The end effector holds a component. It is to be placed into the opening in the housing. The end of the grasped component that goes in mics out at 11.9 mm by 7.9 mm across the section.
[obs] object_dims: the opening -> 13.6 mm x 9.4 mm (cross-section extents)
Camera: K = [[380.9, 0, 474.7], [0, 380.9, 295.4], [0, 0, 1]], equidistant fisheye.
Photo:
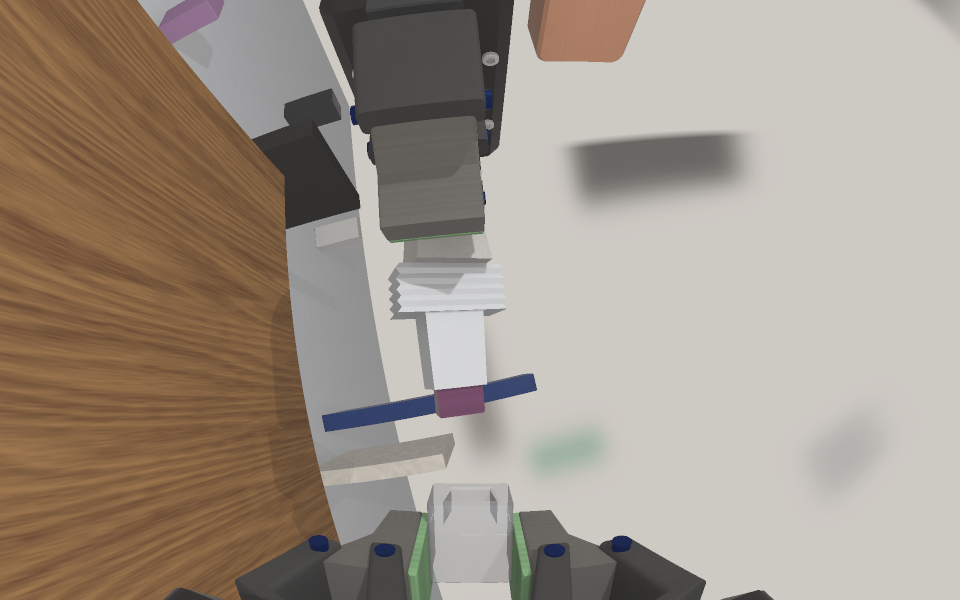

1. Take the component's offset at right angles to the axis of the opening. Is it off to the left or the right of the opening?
left

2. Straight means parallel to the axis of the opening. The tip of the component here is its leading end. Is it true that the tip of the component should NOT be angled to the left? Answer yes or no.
no

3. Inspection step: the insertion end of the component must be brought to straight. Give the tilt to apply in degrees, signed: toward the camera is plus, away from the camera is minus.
-2.4°

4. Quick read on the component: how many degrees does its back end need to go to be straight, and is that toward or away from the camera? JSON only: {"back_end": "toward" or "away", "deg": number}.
{"back_end": "toward", "deg": 2.4}

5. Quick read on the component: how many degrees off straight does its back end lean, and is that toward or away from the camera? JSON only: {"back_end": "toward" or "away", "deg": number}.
{"back_end": "away", "deg": 2.4}
